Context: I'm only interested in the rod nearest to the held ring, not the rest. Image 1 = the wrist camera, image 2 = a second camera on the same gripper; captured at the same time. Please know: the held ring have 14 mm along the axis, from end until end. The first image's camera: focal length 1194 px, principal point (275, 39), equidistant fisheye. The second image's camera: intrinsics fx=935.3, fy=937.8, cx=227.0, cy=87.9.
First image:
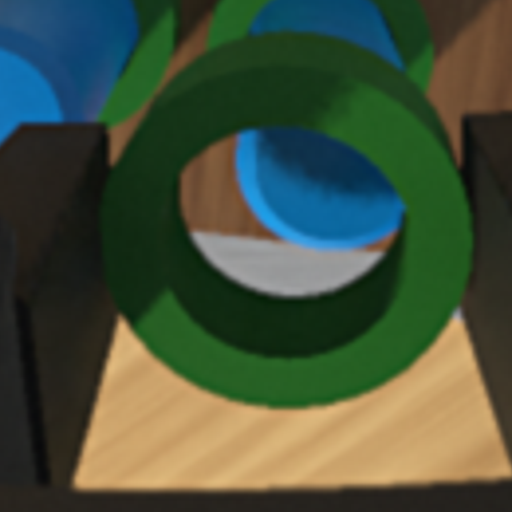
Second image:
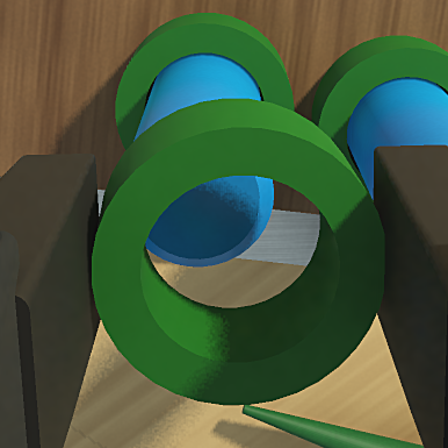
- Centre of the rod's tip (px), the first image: (335, 166)
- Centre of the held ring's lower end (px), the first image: (291, 193)
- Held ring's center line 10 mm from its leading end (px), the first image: (286, 231)
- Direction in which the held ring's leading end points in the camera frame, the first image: [0.06, -0.22, 0.97]
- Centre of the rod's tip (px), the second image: (196, 199)
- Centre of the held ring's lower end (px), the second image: (232, 225)
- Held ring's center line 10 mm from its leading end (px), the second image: (238, 257)
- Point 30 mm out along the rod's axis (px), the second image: (186, 299)
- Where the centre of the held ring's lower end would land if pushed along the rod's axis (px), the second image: (231, 201)
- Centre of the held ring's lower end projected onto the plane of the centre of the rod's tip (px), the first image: (290, 164)
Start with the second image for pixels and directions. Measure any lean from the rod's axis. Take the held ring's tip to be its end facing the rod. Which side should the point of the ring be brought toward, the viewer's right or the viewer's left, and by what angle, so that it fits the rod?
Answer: The viewer's right, 4°
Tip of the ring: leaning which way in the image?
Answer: Left
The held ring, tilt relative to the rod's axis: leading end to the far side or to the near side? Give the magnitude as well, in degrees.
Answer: 0°
